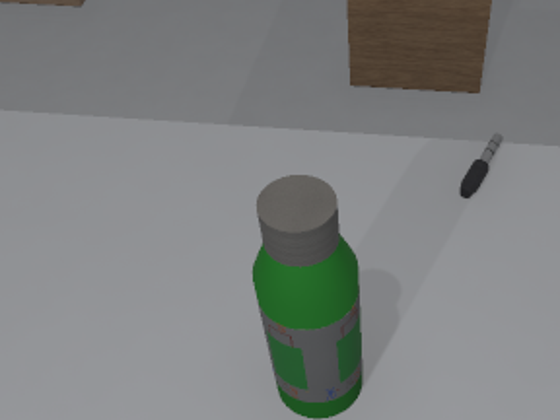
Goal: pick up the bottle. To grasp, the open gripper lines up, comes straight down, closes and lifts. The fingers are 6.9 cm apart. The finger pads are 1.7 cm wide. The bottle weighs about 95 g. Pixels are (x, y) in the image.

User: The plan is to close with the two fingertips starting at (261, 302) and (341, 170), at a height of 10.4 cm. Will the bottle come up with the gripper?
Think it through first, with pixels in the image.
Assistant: Way in: clear.
The fingers overlap it by 1.4 cm from their tips.
Width at the pads: 2.7 cm
Once gripped, the pads press on it head-on.
Weight: about 95 g
Center of mass: (311, 315), 0.1 cm horizontally from the middle of where it's gripped
The pads can hold that.
Answer: Yes.
